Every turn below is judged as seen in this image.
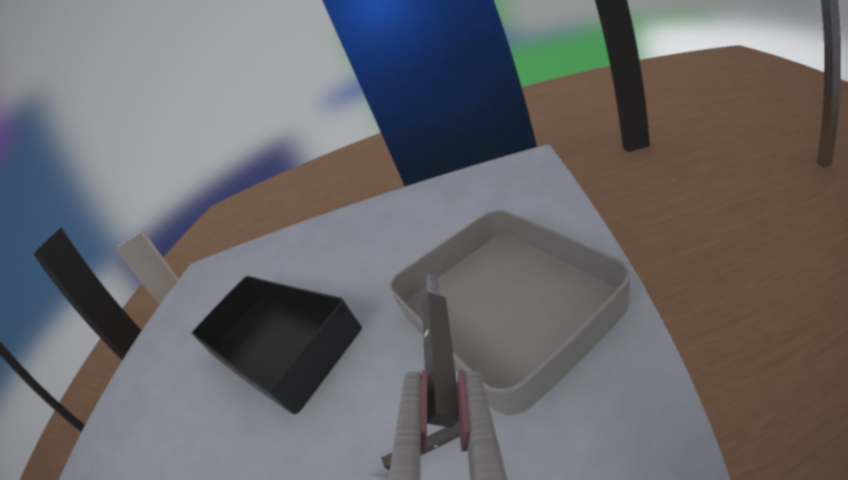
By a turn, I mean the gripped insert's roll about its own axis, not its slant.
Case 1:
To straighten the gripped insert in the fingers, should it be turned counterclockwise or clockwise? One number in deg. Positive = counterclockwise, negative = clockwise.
23

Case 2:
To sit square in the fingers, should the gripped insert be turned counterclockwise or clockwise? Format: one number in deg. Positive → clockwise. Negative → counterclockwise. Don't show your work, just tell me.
-23
